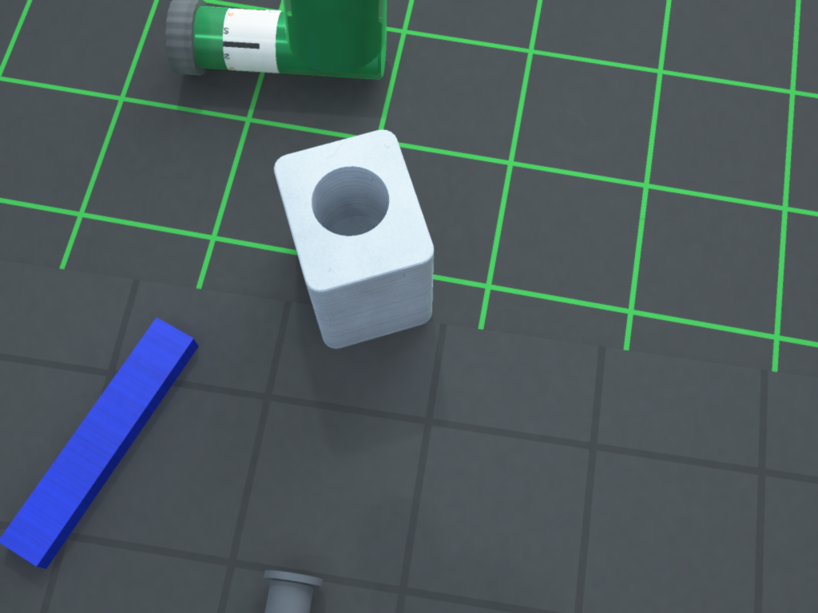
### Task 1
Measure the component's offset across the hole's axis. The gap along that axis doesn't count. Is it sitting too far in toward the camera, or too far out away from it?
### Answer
Too far out away from it
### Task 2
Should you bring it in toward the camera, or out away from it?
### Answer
In toward the camera
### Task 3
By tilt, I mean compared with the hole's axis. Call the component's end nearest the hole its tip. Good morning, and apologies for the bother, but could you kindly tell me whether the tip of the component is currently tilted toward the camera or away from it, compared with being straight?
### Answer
Toward
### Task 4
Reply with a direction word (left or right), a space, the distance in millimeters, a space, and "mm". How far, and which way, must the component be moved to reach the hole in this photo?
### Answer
left 2.3 mm
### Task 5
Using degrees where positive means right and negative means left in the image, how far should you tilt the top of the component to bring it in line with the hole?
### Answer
-4°
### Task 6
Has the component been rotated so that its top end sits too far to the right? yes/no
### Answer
yes
